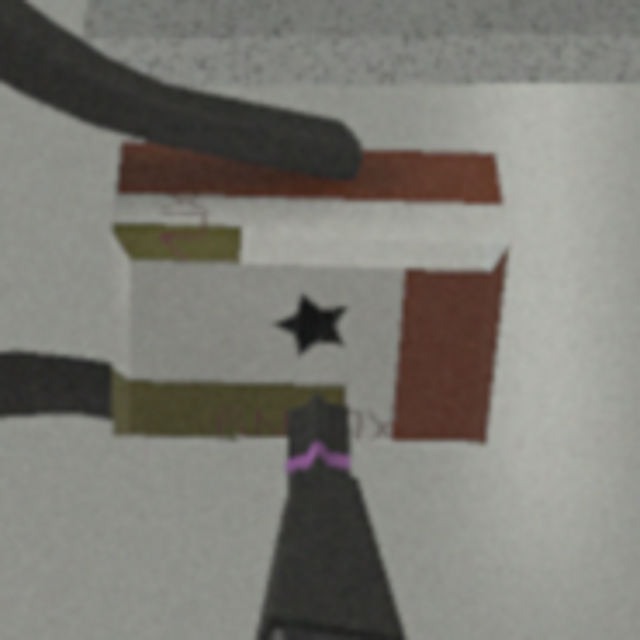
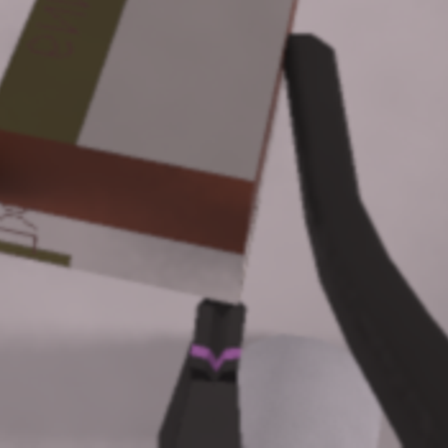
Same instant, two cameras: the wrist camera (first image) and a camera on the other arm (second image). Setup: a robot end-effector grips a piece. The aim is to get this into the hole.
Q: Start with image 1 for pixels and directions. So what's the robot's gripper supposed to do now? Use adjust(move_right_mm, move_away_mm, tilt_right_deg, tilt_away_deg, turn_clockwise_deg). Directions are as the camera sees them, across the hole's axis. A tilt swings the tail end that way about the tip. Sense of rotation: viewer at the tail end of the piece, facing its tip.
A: adjust(-0.2, 5.2, 0, 0, -11)
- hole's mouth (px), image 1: (313, 325)
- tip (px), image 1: (318, 415)
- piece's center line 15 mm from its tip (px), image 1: (321, 547)
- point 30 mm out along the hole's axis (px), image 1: (319, 566)
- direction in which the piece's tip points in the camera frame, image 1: [-0.02, -0.58, 0.81]
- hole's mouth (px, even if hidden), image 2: (183, 151)
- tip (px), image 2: (221, 298)
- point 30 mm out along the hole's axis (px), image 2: (163, 363)
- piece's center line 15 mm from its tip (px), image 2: (209, 398)
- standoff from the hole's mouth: 18.5 mm
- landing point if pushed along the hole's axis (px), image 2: (238, 163)
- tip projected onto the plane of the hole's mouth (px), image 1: (314, 276)
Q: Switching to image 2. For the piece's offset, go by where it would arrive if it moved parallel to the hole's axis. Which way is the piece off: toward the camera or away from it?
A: Toward the camera, 0.6 mm.
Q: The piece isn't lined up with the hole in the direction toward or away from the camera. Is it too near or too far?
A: Too near
